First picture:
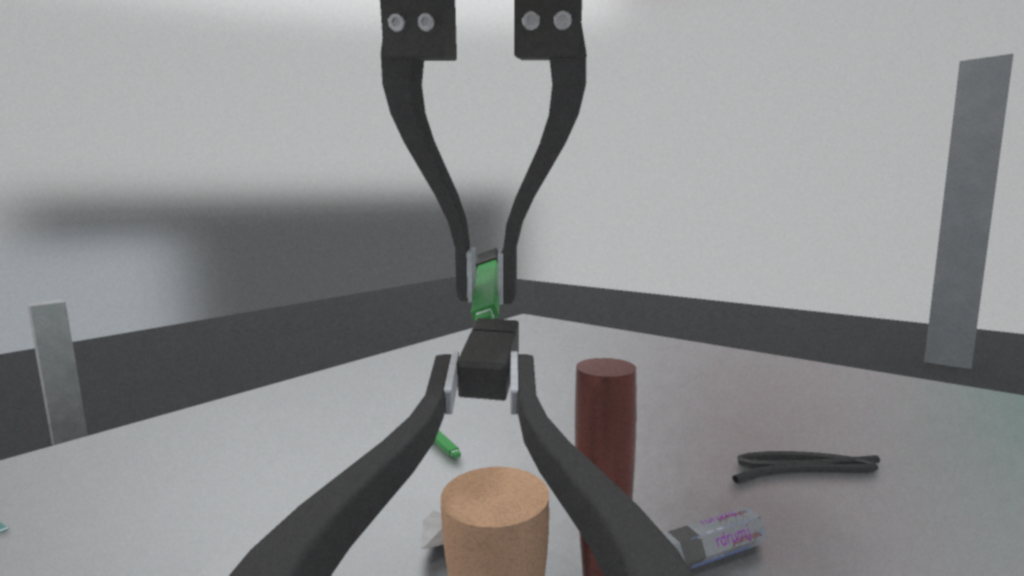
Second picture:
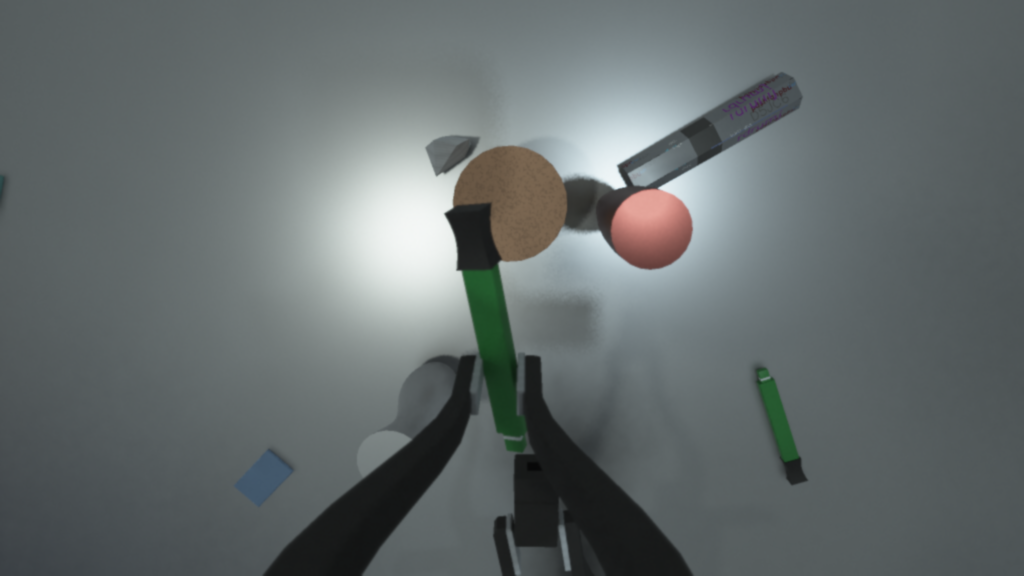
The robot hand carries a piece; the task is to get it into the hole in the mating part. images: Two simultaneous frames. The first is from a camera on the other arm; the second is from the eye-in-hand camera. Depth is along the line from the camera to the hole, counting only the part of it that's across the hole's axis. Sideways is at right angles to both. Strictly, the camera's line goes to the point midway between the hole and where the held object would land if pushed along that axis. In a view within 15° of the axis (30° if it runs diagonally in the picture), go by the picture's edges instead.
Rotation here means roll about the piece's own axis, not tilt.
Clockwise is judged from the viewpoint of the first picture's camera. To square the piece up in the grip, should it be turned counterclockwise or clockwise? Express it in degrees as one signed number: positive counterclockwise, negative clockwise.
-20
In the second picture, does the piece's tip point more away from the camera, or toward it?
away
